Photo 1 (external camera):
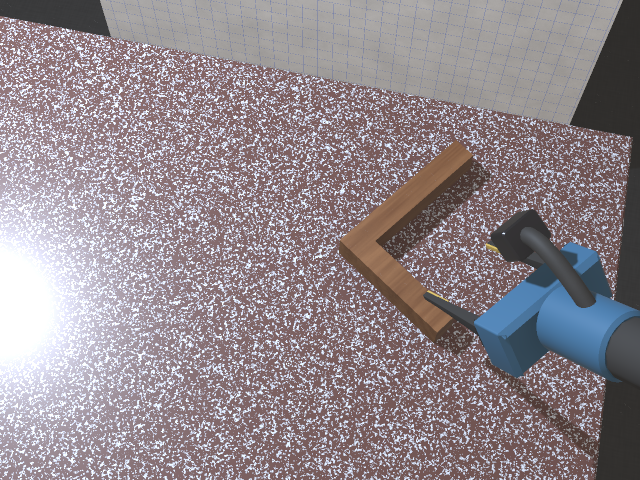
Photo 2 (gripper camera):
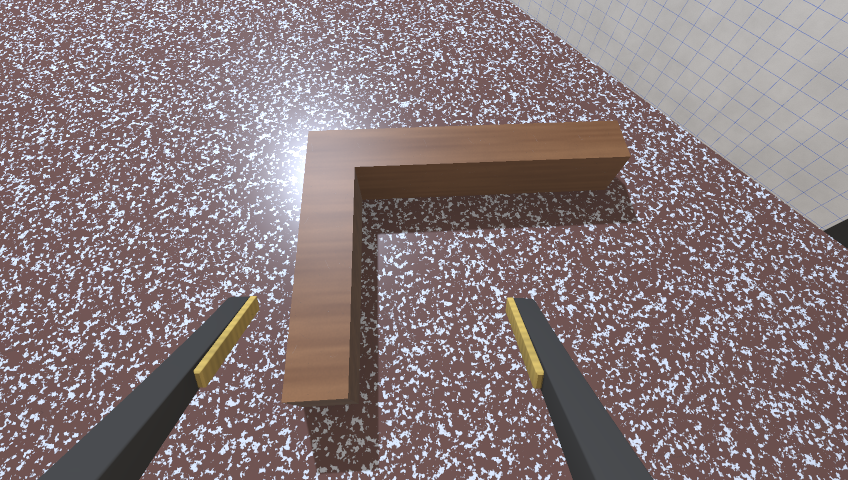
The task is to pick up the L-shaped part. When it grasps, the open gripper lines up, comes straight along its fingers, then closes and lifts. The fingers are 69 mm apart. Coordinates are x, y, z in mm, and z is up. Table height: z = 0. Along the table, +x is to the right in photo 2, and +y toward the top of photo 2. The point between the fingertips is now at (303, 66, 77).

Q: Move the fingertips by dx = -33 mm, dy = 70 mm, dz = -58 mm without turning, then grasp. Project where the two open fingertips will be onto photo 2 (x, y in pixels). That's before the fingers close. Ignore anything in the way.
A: (261, 200) and (401, 202)

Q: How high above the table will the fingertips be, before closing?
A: 19 mm

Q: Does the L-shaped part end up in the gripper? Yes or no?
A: Yes

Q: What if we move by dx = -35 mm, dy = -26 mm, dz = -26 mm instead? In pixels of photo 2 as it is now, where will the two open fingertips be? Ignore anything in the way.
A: (160, 408) and (384, 409)

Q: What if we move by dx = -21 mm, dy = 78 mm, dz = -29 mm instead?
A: (269, 149) and (428, 150)
